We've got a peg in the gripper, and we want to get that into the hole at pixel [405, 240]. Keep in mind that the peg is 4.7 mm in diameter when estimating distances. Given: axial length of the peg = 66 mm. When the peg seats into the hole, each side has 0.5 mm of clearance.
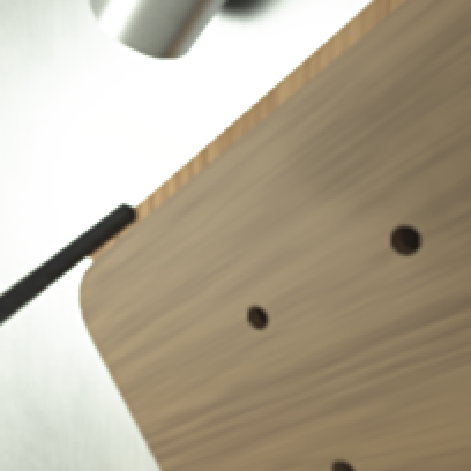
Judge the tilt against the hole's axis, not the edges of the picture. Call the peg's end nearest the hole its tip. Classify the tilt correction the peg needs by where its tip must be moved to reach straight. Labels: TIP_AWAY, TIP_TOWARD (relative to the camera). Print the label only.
TIP_AWAY
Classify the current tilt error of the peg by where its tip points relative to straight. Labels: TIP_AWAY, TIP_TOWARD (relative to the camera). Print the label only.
TIP_TOWARD
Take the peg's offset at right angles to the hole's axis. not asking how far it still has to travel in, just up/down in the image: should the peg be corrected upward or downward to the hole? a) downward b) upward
a
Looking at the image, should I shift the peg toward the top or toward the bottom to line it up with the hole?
Shift it toward the bottom of the image.
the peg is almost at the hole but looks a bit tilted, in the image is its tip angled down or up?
its tip is angled up.
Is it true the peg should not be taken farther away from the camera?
Yes
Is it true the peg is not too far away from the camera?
No
